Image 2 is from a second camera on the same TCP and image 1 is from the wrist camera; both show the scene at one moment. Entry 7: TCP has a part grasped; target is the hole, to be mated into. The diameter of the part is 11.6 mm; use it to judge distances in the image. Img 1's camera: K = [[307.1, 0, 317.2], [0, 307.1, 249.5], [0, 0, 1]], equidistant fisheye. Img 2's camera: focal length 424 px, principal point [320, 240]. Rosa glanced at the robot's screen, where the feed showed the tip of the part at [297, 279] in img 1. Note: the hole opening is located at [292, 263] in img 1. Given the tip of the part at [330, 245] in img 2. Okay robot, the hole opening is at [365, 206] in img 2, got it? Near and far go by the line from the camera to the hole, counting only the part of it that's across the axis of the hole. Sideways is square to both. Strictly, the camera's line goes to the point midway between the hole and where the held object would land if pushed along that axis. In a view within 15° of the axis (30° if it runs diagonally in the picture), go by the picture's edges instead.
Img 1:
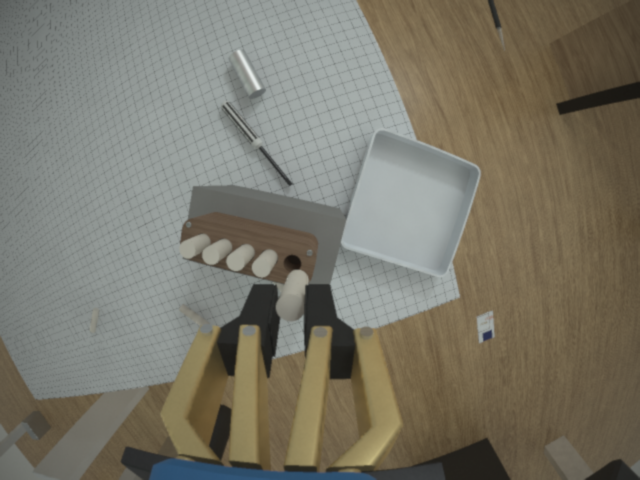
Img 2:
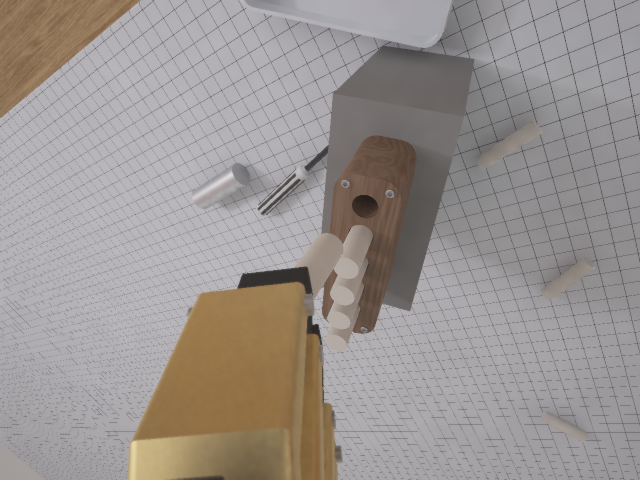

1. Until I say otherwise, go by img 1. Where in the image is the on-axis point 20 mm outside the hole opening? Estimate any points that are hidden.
[288, 271]
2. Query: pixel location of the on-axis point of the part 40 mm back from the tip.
[291, 302]
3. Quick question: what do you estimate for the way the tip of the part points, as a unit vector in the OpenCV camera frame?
[0.00, -0.14, 0.99]
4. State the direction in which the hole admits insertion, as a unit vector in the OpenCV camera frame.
[0.03, -0.21, 0.98]
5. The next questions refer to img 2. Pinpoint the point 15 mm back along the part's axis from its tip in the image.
[314, 268]
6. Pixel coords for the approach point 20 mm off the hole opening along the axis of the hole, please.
[353, 230]
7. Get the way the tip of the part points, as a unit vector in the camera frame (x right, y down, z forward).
[0.39, -0.52, 0.76]
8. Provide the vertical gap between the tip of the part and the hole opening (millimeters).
43.0 mm
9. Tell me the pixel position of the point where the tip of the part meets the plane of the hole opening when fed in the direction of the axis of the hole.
[358, 191]
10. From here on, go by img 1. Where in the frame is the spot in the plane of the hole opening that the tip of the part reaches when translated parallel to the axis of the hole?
[303, 260]
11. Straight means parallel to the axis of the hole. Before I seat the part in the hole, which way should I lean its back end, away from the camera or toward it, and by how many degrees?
Away from the camera, by 4 degrees.
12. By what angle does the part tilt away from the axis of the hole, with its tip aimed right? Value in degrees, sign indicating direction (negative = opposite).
0
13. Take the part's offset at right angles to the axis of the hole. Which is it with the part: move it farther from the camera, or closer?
Move it farther from the camera, 4.7 mm.
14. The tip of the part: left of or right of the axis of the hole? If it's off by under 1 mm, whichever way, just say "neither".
Right
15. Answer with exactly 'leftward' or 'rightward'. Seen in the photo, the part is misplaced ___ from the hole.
rightward
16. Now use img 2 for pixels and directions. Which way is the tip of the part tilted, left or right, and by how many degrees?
Right, 4 degrees
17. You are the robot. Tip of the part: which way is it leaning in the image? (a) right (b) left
a
